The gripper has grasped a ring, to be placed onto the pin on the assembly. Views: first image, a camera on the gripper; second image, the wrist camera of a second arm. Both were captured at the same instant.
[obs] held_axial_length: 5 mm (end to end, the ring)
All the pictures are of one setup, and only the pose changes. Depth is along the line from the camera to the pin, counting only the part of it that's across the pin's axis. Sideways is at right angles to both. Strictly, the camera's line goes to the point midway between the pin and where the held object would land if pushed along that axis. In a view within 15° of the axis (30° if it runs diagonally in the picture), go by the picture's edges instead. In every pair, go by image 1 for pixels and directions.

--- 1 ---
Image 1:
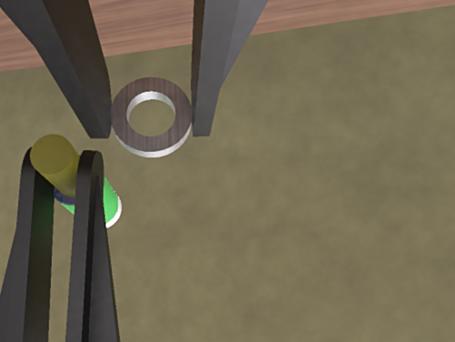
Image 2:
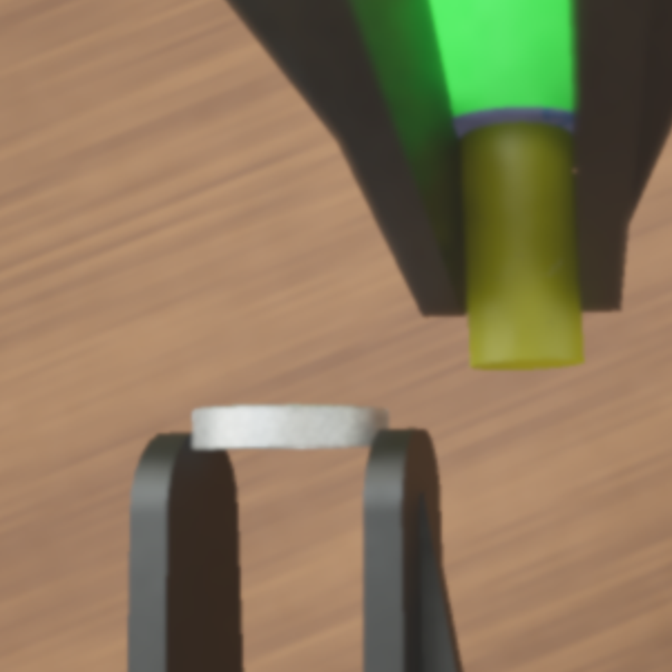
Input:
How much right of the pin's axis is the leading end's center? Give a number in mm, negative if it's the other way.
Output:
32
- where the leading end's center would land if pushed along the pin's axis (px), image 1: (153, 124)
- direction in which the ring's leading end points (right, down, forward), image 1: [-0.01, 0.26, 0.97]
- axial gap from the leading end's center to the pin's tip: 3 mm

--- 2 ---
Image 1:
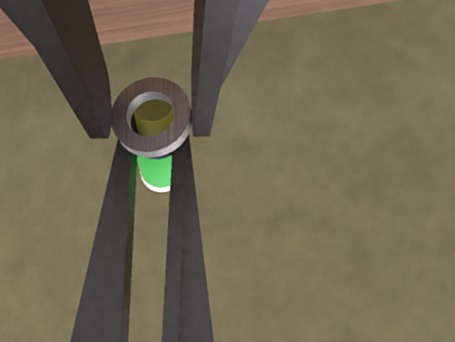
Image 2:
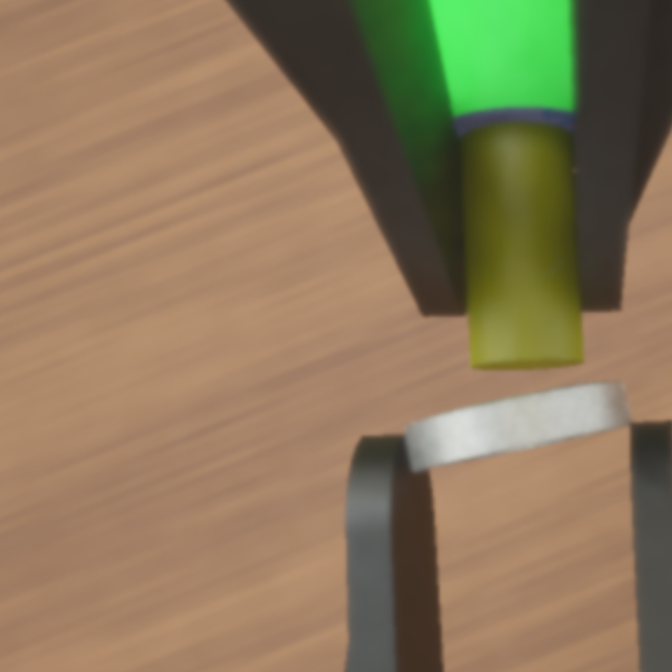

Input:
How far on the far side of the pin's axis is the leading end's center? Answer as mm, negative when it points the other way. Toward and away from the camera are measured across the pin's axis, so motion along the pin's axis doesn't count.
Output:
-9

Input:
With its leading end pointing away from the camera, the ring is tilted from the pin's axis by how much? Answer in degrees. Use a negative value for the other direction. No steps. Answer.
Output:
-2.0
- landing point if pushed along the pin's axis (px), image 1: (154, 127)
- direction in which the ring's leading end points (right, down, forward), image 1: [0.15, 0.27, 0.95]
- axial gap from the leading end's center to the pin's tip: 5 mm

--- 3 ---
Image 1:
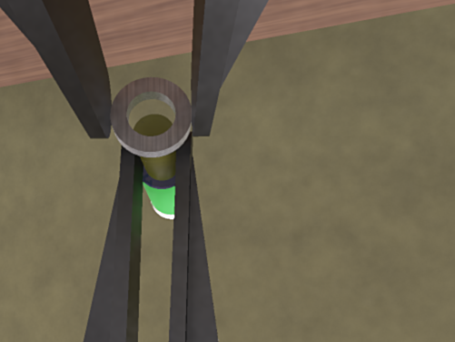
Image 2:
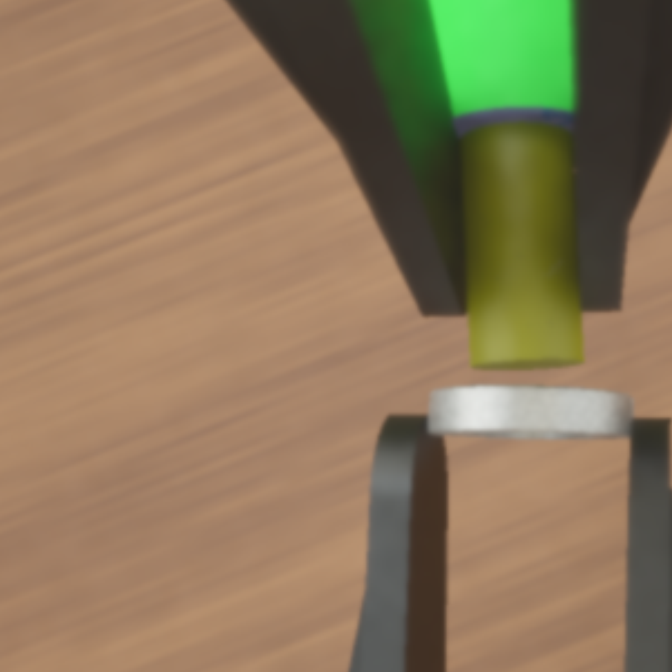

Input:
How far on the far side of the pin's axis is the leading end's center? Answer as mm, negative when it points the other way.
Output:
3

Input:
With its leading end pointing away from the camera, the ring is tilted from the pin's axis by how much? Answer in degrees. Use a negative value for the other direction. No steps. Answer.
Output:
2.5
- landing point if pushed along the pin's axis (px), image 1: (153, 125)
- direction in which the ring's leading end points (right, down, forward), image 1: [-0.01, 0.26, 0.97]
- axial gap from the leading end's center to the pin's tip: 3 mm

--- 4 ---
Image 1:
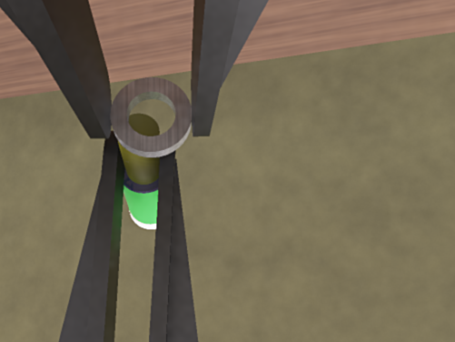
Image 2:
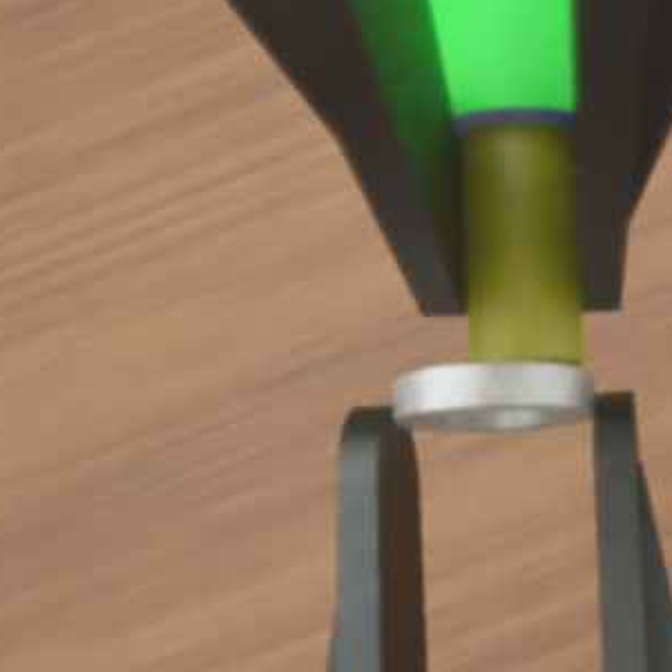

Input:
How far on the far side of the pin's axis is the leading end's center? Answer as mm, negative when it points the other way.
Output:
3

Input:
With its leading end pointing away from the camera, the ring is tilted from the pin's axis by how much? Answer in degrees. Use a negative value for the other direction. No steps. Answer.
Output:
5.3

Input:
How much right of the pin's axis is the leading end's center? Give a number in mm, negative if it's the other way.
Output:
5
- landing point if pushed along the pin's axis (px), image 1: (152, 122)
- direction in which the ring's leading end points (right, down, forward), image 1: [-0.01, 0.26, 0.97]
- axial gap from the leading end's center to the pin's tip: 1 mm

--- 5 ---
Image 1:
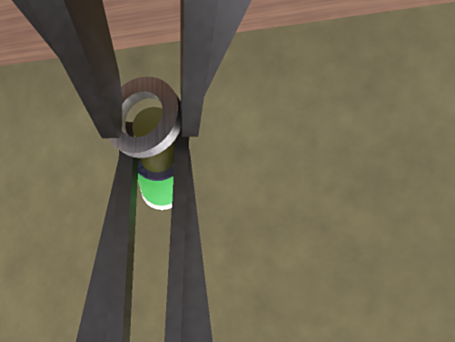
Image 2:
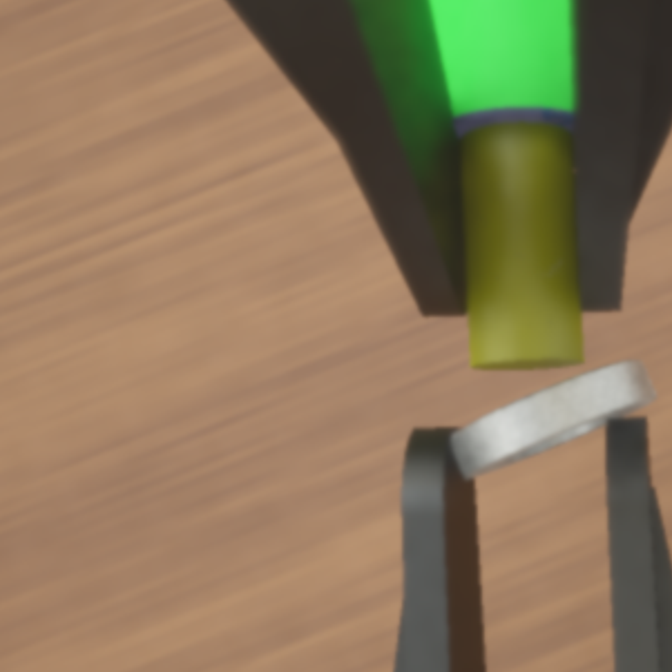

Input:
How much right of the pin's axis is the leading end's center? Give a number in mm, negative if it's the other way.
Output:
-2
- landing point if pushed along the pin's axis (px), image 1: (147, 126)
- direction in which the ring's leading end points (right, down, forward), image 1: [0.33, 0.23, 0.91]
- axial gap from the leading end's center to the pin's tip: 4 mm

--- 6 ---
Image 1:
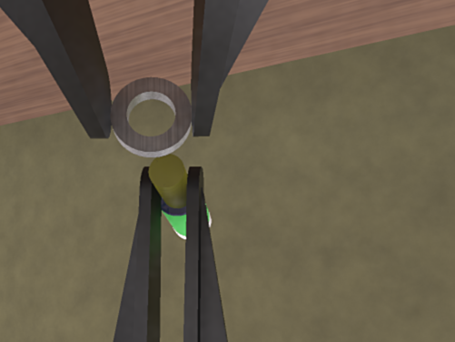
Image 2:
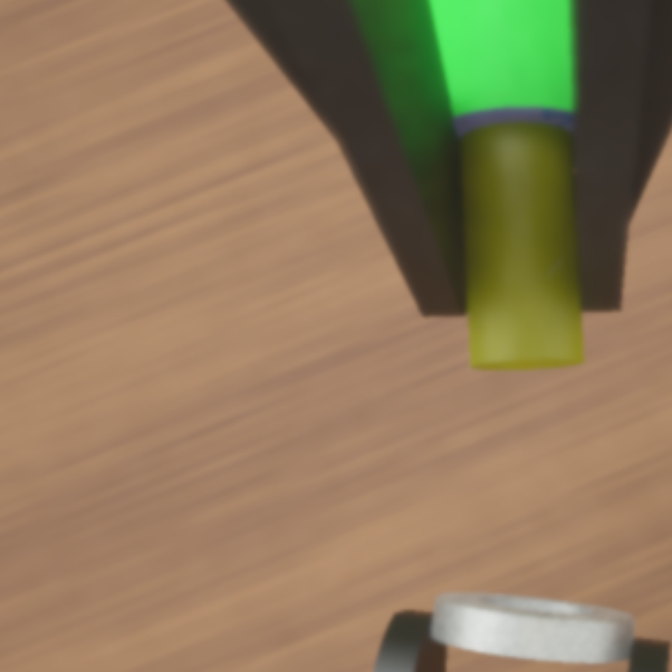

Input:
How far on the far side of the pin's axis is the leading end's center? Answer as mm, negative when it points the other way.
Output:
4

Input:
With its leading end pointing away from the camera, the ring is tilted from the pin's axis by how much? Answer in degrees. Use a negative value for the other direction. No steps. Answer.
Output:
6.7

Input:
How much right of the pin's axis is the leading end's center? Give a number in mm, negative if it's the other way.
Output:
3
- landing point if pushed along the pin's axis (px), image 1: (168, 157)
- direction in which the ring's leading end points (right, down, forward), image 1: [-0.01, 0.26, 0.97]
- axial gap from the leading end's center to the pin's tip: 28 mm
